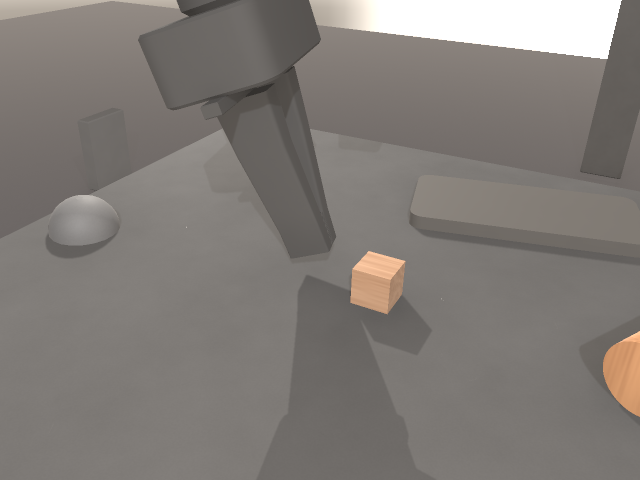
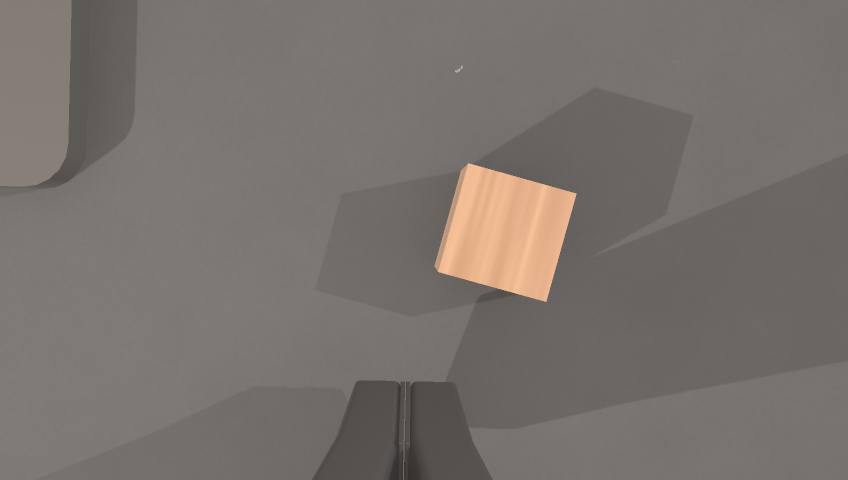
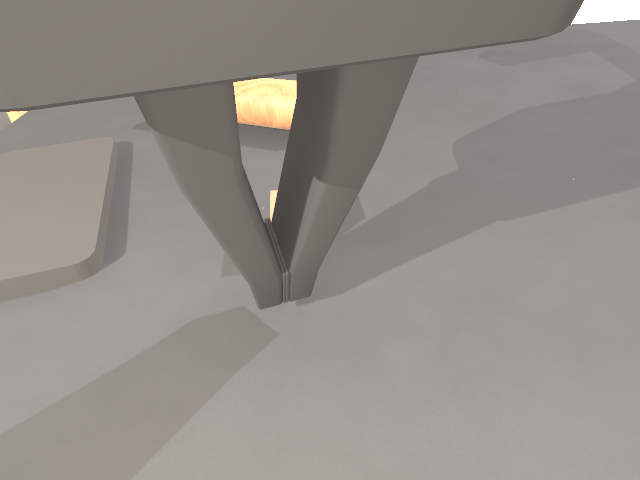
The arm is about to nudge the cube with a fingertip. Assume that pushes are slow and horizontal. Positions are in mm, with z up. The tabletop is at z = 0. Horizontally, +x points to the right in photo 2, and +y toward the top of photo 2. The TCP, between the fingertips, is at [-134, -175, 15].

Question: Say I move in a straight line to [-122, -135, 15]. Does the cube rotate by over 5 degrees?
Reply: Yes.

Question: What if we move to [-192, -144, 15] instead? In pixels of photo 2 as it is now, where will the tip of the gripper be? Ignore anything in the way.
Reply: [99, 274]
